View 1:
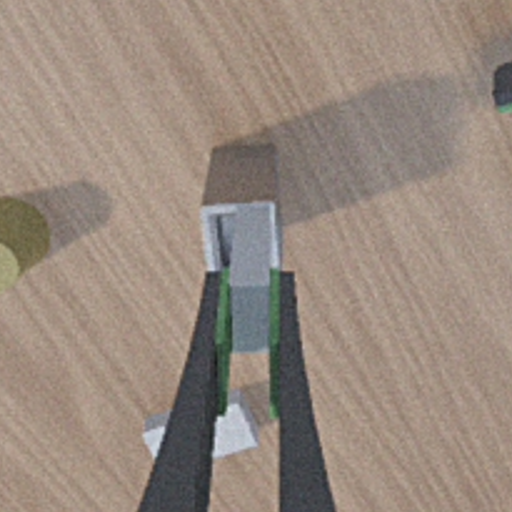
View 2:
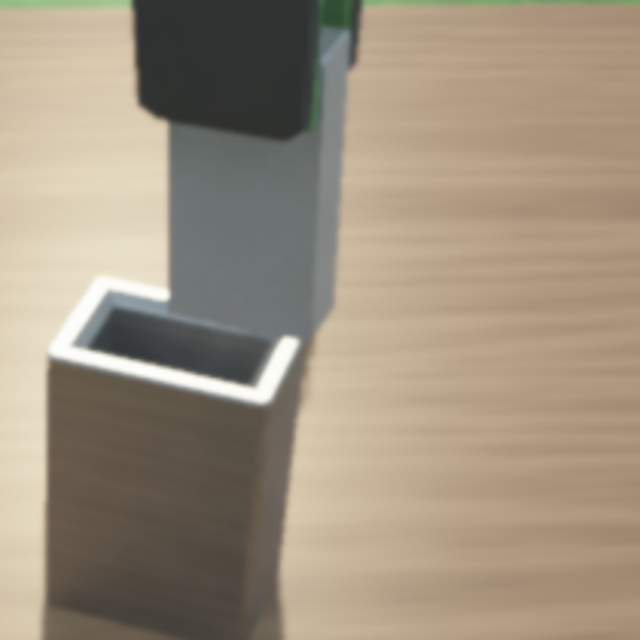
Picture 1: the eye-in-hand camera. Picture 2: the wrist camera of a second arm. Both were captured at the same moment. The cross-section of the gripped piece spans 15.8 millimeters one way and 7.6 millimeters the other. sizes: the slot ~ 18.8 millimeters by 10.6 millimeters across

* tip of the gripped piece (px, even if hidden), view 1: (254, 234)
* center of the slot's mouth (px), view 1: (241, 254)
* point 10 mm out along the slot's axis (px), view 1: (240, 276)
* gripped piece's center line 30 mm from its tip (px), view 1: (249, 317)
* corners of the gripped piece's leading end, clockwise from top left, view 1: (237, 204), (269, 204), (269, 264), (239, 264)
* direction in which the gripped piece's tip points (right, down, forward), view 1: [0.00, -0.44, 0.90]
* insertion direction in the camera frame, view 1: [0.00, -0.38, 0.92]
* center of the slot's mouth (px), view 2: (179, 336)
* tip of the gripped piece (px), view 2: (251, 312)
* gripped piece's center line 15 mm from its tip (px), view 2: (254, 183)
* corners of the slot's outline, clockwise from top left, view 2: (114, 295), (274, 330), (247, 381), (82, 343)
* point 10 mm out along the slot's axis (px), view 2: (184, 258)
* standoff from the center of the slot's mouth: 7.6 mm
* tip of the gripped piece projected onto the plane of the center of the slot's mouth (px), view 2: (245, 372)
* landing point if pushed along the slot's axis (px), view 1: (255, 219)
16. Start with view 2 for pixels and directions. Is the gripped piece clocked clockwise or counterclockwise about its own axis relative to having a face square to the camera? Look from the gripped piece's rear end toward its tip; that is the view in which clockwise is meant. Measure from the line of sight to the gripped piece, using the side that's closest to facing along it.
clockwise
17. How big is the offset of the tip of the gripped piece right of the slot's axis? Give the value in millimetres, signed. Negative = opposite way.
7.5
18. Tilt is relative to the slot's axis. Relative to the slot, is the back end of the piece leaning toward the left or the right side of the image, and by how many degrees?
Toward the left side, 3 degrees
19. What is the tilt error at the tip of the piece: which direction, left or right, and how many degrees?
Right, 3°
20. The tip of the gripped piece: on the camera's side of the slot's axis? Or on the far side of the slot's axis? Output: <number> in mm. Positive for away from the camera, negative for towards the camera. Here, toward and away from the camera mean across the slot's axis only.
-5.8
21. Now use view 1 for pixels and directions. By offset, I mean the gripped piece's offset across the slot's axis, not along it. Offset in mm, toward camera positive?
9.2 mm
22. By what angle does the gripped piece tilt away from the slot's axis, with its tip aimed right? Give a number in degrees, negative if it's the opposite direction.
0
